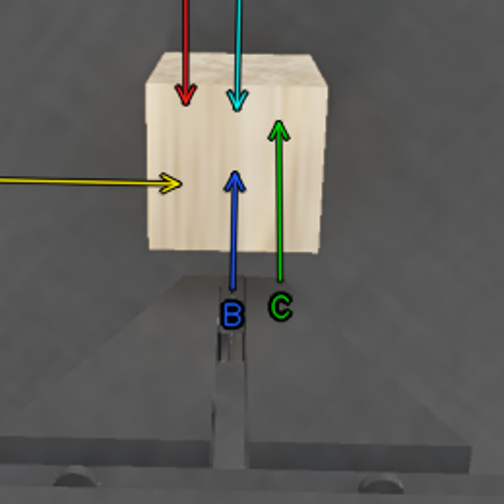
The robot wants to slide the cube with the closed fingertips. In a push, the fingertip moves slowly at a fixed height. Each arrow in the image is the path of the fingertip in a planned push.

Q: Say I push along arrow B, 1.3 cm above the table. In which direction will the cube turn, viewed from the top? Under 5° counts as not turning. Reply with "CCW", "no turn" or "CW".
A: no turn
